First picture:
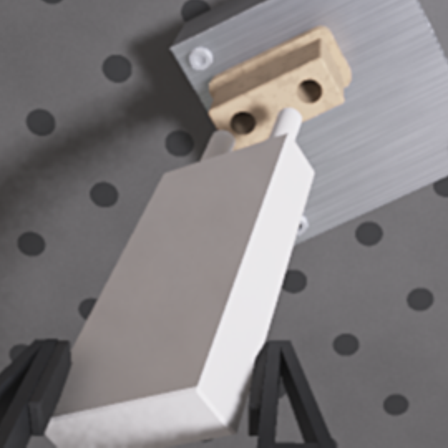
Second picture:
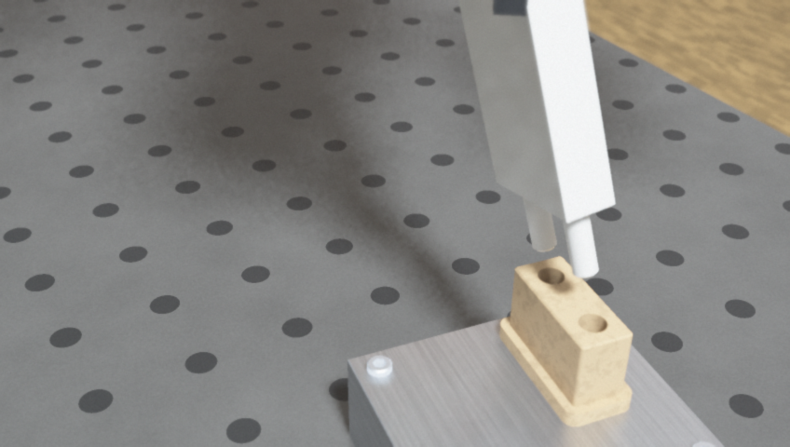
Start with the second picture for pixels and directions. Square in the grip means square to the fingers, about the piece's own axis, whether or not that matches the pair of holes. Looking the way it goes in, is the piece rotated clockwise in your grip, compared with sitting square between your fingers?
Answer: No
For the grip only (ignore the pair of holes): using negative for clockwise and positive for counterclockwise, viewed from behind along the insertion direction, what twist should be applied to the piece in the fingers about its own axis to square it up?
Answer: -29°
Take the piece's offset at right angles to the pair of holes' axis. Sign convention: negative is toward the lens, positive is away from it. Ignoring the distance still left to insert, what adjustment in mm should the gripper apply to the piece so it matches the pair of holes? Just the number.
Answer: -3.5
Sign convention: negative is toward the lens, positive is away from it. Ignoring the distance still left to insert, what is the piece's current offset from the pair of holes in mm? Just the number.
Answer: 3.5
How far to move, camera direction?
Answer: 3.5 mm toward the camera.
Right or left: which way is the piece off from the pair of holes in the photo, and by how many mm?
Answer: Left, 2.4 mm
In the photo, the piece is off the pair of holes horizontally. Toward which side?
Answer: The left side
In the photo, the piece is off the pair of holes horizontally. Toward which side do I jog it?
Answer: The right side
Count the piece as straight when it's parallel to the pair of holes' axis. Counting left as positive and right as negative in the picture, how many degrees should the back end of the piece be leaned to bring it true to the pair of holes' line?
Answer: -16°
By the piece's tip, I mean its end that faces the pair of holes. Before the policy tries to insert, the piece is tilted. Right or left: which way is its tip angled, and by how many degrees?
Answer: Right, 16 degrees
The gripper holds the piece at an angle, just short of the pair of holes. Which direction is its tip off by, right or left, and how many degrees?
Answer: Right, 16 degrees
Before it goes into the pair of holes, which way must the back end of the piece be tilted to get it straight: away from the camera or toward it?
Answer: The back end must be tilted 8° toward the camera.
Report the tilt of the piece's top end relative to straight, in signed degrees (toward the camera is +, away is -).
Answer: -8°
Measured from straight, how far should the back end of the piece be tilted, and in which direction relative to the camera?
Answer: 8°, toward the camera
